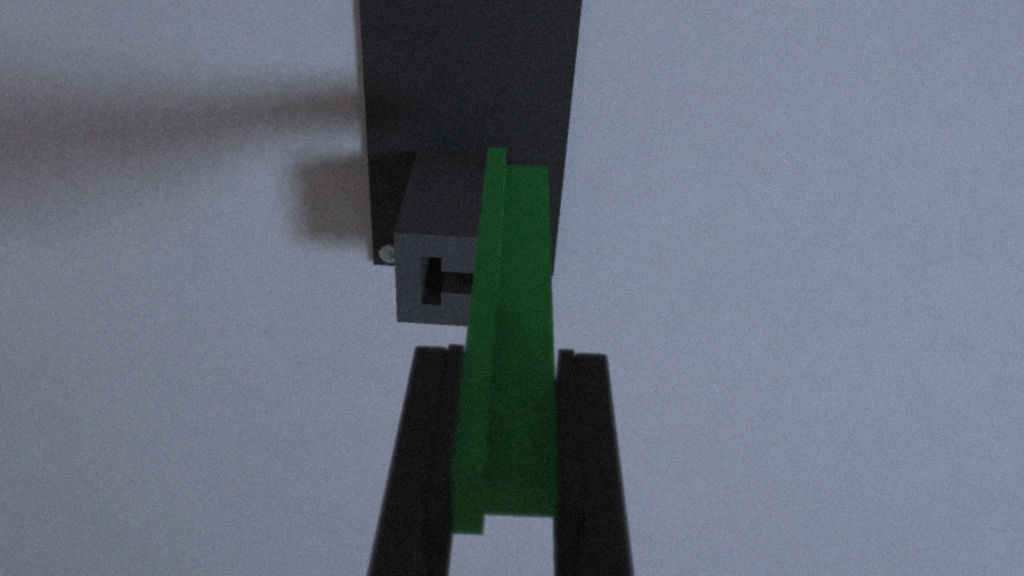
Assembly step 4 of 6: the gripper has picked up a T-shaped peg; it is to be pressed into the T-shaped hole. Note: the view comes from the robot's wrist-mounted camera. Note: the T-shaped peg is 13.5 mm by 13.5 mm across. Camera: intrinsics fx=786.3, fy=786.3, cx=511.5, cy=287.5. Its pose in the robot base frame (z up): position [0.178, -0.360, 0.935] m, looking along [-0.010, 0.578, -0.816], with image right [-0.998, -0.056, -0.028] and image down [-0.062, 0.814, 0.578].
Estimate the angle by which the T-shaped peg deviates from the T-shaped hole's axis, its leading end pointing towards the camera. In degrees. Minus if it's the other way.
-1
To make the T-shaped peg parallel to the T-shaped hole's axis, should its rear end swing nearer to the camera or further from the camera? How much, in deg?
Further, 1°
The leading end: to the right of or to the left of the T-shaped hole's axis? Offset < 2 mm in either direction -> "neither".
Right
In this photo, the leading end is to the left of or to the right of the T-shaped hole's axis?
Right
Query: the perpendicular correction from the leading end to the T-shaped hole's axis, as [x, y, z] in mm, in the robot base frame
[15.0, 31.4, 0.0]
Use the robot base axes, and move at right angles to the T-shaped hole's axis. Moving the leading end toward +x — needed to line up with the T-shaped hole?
Yes
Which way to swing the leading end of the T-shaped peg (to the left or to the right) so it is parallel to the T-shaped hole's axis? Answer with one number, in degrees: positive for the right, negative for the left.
0
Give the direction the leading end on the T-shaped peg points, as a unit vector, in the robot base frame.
[0.01, 0.01, -1.00]
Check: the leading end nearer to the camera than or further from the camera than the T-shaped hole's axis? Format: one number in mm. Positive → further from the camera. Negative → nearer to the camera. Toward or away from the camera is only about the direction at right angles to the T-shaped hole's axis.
-32.3
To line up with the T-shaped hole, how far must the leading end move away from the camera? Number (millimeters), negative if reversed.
32.3
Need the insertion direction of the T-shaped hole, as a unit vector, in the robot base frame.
[0.00, 0.00, -1.00]
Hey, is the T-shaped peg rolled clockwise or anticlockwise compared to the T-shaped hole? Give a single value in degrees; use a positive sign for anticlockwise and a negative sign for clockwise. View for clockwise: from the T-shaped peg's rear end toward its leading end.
1
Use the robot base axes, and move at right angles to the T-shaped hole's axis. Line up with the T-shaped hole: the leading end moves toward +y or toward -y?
+y
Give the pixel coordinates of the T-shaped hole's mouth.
(449, 282)
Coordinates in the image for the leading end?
(517, 176)
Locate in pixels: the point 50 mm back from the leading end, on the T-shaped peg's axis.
(512, 306)
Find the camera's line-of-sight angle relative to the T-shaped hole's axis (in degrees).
35°
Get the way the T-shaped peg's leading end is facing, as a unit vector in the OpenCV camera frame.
[0.02, -0.57, 0.82]
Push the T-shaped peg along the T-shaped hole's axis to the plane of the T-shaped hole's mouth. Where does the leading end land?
(517, 173)
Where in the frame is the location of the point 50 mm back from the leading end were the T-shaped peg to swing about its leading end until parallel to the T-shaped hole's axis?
(510, 309)
